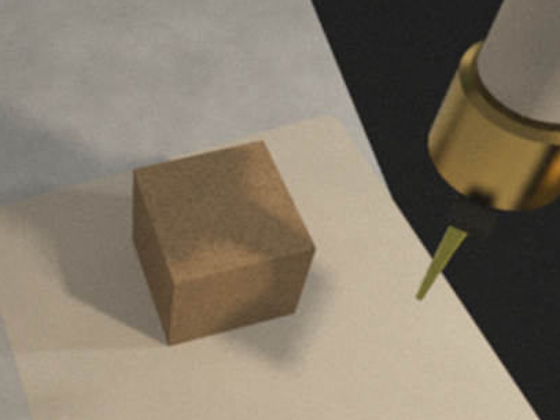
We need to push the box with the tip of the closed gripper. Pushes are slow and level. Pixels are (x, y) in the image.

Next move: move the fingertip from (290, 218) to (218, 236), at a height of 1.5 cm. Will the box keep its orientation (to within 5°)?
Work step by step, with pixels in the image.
In the image, it goes mostly left.
The center of mass is at (215, 243). Projected to the push's height, it's at (212, 264).
The push's line passes above the center of mass.
Pushing left, above the center of mass, turns it counterclockwise.
Answer: No
